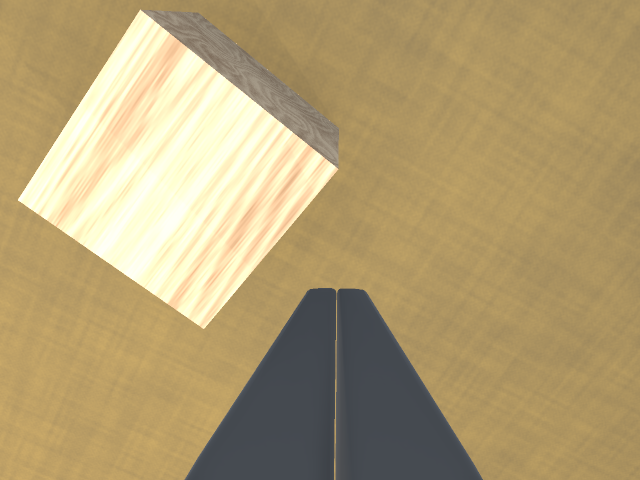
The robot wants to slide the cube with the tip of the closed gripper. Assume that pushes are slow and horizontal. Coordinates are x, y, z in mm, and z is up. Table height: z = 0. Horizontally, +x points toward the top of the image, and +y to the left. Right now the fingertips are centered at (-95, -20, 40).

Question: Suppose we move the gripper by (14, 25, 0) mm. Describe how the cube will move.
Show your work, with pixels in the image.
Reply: The push goes from (336, 297) to (219, 238).
In the image, it goes mostly left.
The center of mass is at (200, 159). Projected to the push's height, it's at (182, 178).
The push's line passes below the center of mass.
Pushing left, below the center of mass, turns it clockwise.
Answer: It slides, and turns clockwise by about 15° (seen from above).

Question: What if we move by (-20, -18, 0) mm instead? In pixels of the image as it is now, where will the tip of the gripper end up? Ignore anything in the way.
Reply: (414, 376)

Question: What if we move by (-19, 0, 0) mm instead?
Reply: (335, 371)

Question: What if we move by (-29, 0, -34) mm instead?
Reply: (336, 334)
